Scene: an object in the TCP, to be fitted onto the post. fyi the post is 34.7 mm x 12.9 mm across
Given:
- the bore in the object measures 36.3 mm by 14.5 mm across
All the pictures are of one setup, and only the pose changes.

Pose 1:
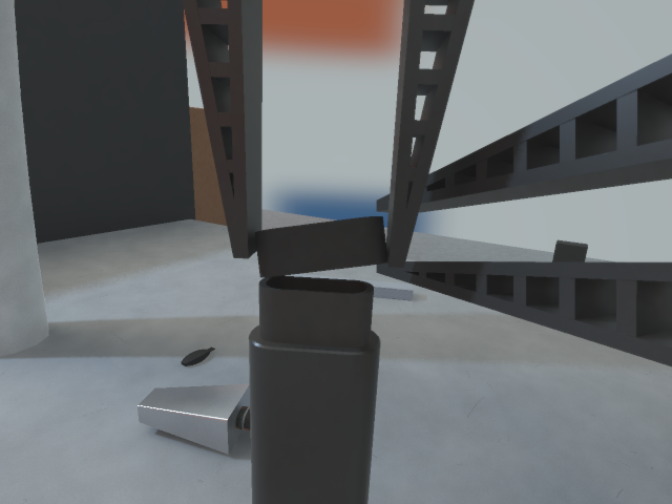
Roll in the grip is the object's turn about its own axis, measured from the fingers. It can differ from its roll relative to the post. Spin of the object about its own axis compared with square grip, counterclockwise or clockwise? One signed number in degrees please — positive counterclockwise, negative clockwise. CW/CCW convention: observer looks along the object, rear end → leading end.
-1
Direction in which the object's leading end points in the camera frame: [0.12, 0.99, 0.01]
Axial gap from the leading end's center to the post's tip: 4.7 mm

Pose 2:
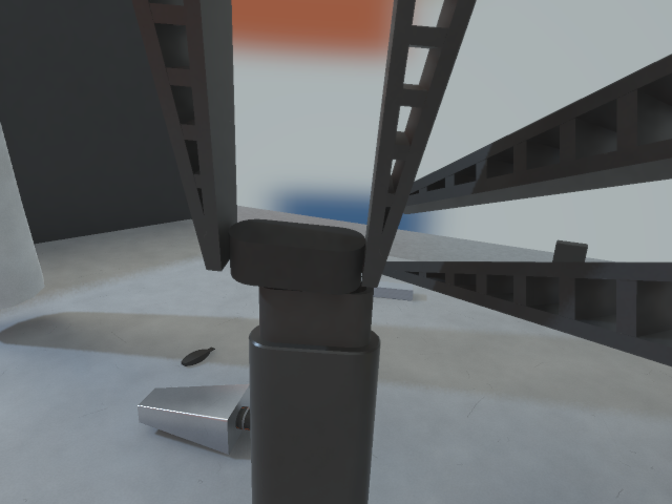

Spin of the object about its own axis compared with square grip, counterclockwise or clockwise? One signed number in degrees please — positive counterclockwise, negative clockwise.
0
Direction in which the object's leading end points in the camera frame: [-0.08, 0.88, 0.46]
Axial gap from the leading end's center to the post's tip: 3.0 mm

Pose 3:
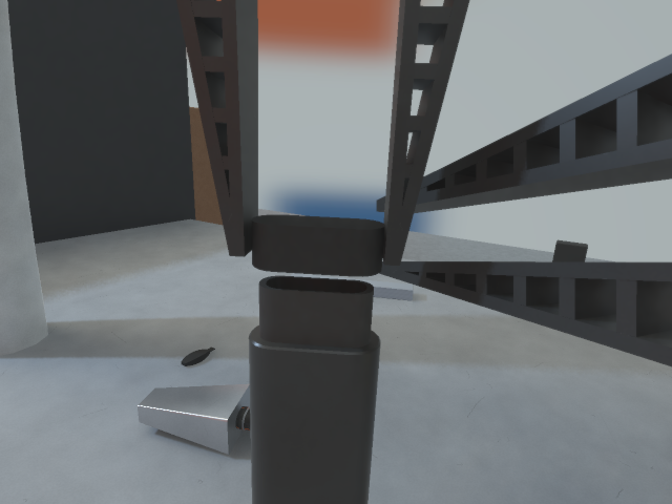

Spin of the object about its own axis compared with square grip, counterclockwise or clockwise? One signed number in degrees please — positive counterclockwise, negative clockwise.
0
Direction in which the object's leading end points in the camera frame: [-0.04, 0.96, 0.28]
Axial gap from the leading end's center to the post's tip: 5.8 mm

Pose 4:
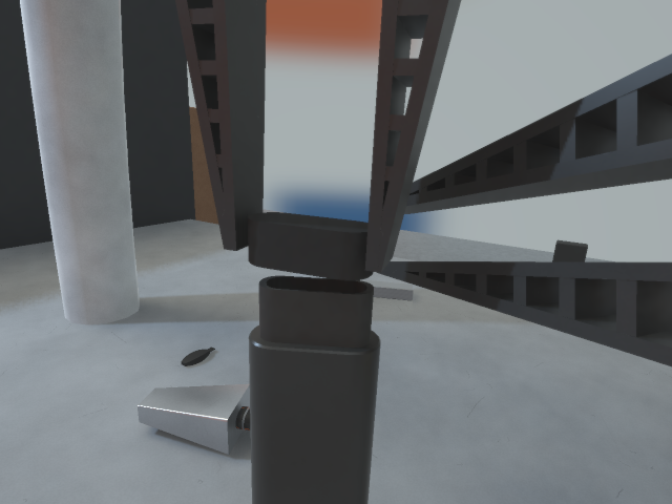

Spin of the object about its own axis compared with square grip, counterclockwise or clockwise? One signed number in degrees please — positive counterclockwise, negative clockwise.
0
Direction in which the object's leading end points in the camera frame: [-0.05, 0.96, 0.29]
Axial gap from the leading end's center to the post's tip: 5.8 mm

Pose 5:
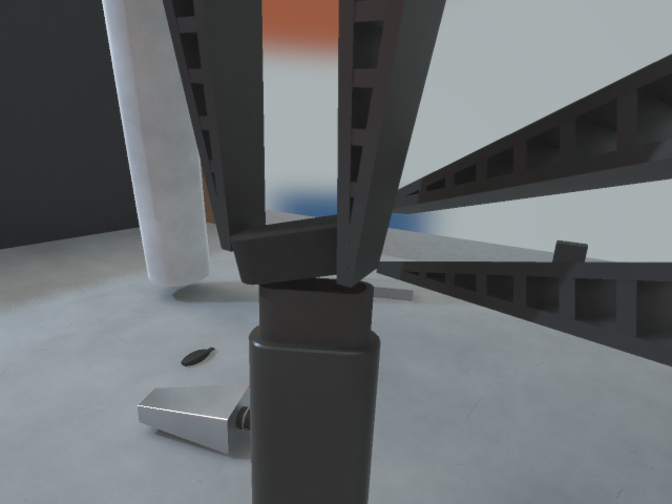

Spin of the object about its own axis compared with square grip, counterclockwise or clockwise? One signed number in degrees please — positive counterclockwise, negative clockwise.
26
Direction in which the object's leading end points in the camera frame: [0.17, 0.94, 0.31]
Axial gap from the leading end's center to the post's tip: 4.4 mm

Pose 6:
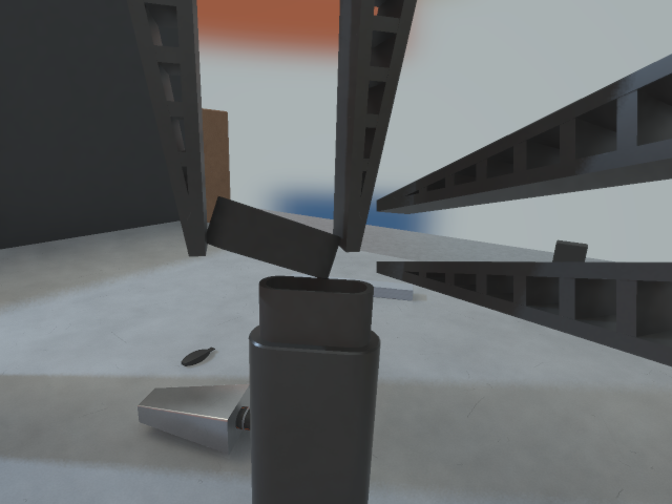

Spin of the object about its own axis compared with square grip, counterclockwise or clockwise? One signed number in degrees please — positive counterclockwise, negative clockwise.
1
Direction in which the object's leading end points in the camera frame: [-0.31, 0.95, 0.04]
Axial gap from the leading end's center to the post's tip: 6.6 mm

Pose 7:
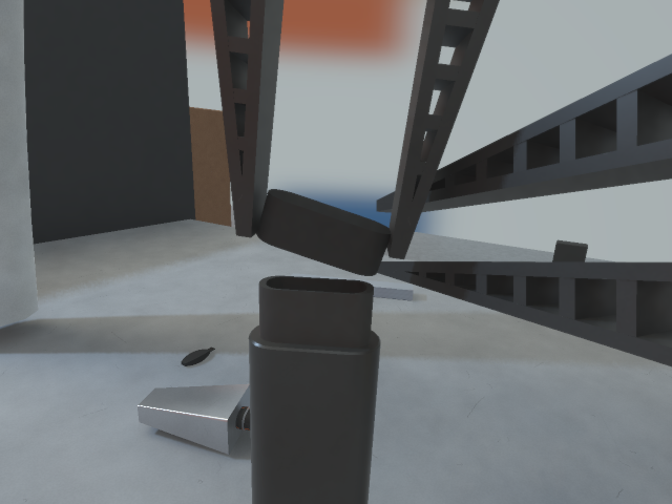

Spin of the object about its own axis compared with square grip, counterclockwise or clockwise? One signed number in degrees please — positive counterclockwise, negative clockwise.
0
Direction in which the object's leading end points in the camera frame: [-0.31, 0.90, 0.30]
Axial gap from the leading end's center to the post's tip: 9.0 mm

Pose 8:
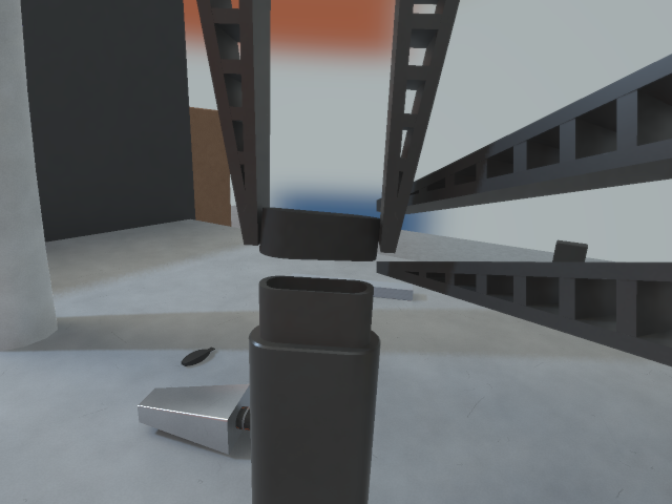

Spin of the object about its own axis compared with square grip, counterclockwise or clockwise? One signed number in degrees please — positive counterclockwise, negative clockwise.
28
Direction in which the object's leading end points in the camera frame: [-0.11, 0.98, 0.16]
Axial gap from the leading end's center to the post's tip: 6.8 mm
